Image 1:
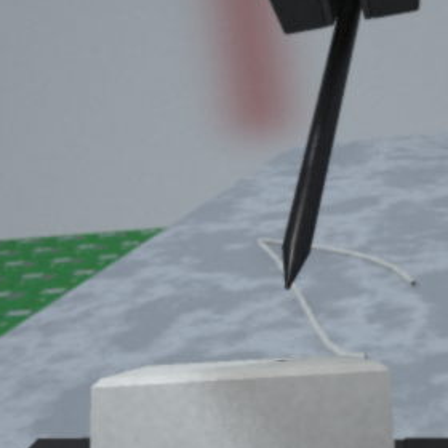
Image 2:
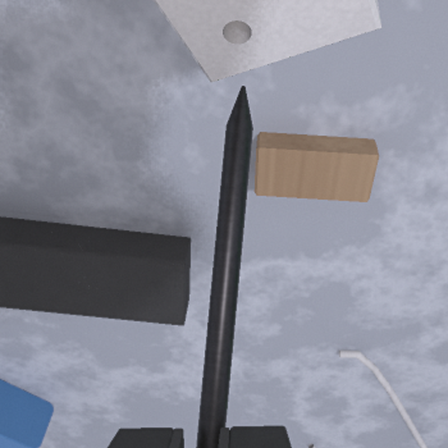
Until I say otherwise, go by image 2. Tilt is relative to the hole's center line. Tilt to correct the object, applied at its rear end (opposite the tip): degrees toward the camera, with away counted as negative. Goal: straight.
24°
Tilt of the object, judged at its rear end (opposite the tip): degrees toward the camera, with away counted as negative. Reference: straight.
-24°
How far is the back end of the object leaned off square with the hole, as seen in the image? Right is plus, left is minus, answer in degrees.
-5°
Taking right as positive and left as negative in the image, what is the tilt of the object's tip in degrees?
5°
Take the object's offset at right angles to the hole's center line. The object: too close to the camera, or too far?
Too far
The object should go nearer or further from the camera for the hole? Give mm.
Nearer, 1.2 mm.
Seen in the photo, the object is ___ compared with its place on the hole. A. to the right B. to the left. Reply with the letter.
A
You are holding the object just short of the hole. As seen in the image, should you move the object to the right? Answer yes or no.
No
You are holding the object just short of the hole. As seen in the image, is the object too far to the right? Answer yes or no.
Yes
